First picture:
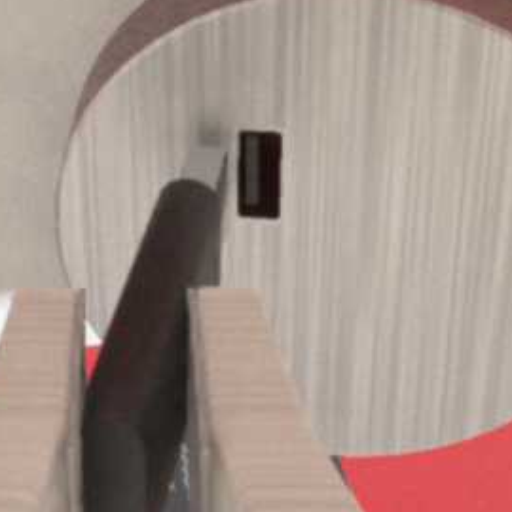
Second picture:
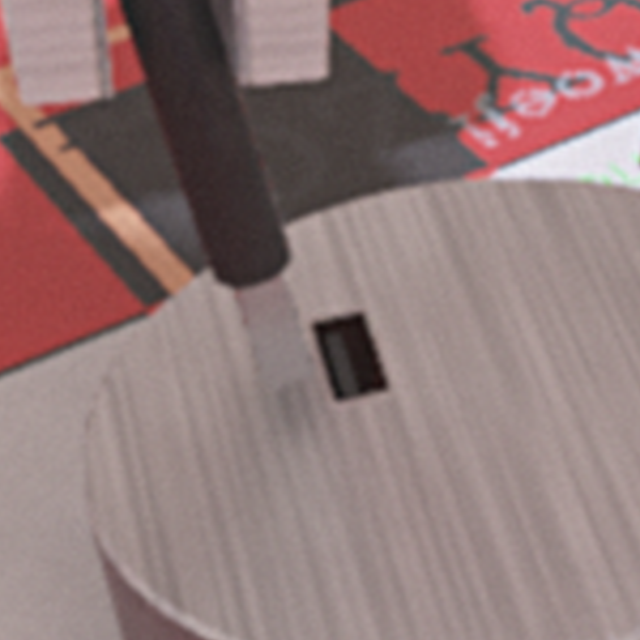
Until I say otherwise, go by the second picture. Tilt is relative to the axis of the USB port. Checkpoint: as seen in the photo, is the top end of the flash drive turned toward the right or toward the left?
left

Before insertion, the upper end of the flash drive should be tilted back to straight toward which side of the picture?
Right

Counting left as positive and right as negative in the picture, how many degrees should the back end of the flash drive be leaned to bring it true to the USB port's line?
-6.2°

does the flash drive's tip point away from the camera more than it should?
no

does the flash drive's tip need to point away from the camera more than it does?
yes

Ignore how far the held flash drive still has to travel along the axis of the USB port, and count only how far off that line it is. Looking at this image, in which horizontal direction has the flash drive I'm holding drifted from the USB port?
To the left.

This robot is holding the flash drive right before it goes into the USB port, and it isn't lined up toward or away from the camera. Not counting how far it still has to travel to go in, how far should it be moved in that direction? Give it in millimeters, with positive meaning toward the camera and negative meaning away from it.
-1.0 mm

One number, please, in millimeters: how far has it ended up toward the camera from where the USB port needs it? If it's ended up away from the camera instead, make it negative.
+1.0 mm

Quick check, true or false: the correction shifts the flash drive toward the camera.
False
